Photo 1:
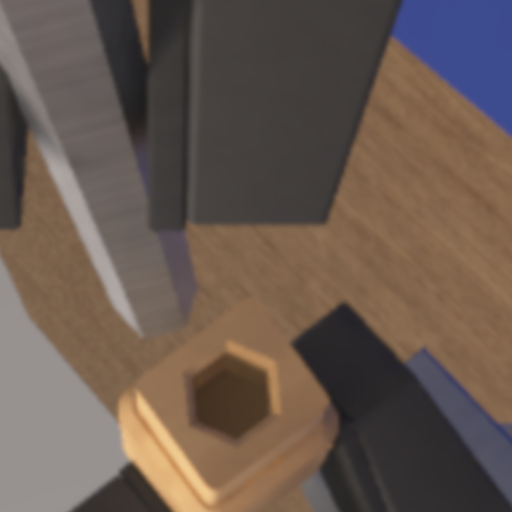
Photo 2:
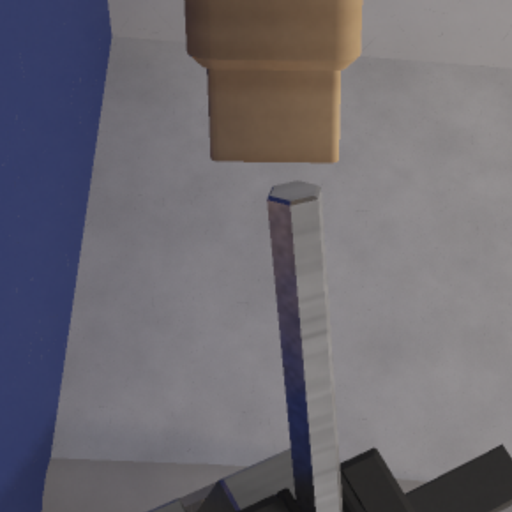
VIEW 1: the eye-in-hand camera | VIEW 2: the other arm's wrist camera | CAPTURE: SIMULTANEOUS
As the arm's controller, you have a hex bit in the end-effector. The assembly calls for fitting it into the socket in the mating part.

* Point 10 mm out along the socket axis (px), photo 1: [237, 363]
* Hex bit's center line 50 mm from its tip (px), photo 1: [67, 41]
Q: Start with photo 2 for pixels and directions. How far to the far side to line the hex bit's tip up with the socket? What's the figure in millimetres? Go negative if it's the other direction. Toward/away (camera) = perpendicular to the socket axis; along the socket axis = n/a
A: -7.0
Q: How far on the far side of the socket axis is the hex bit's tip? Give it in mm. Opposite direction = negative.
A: +7.0
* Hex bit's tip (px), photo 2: [294, 190]
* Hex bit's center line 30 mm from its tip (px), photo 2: [314, 441]
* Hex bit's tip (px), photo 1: [156, 298]
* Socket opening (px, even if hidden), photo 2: [276, 141]
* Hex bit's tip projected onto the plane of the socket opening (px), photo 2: [294, 114]
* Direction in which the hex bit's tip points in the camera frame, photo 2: [-0.06, -0.85, -0.52]
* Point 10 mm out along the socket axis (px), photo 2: [277, 245]
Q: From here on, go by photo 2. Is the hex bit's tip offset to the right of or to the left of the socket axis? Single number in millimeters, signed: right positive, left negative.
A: +1.6
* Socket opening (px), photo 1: [232, 393]
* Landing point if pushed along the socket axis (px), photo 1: [157, 325]
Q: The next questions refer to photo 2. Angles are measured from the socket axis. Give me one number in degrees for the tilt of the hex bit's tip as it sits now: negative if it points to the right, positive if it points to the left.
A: +4°
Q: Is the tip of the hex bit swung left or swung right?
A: It's swung left.
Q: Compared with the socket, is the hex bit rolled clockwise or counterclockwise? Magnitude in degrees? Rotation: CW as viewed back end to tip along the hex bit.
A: Clockwise, 23°
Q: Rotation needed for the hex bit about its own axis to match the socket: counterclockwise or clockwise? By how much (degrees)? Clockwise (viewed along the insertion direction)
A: Counterclockwise, 23°
